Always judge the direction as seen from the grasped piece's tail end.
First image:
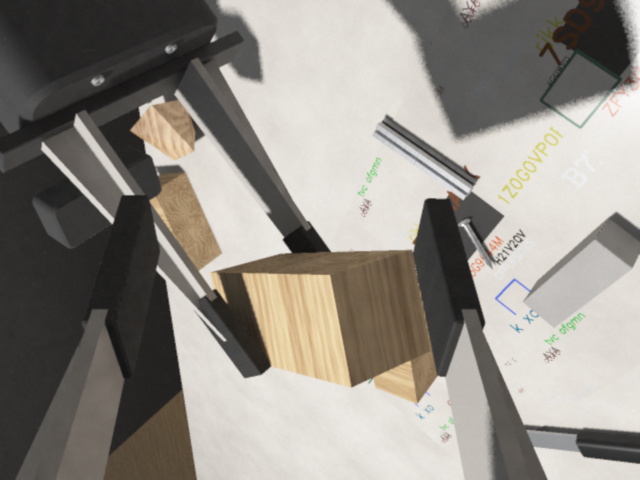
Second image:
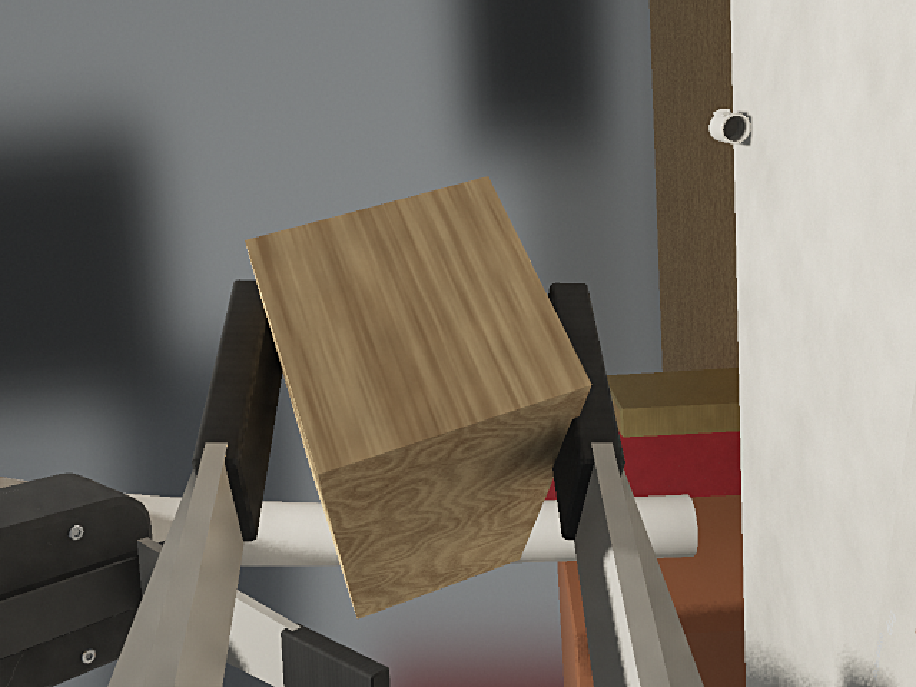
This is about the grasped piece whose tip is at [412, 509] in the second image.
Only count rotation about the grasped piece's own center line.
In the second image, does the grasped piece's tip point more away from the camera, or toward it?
away
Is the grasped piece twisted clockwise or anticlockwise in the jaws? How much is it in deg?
anticlockwise, 19 degrees
